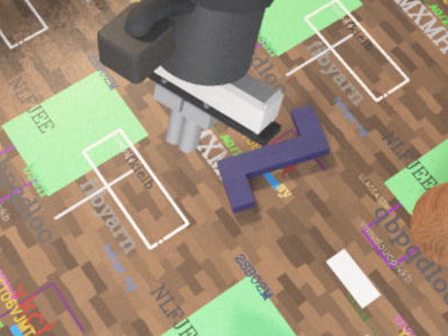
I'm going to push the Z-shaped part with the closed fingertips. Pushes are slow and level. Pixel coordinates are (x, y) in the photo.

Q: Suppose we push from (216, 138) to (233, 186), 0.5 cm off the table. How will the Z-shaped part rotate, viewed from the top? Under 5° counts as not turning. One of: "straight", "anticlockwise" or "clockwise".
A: anticlockwise

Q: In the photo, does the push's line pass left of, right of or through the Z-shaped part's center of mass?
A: Left of it

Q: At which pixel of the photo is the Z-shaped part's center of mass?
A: (273, 157)

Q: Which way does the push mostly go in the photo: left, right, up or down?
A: down
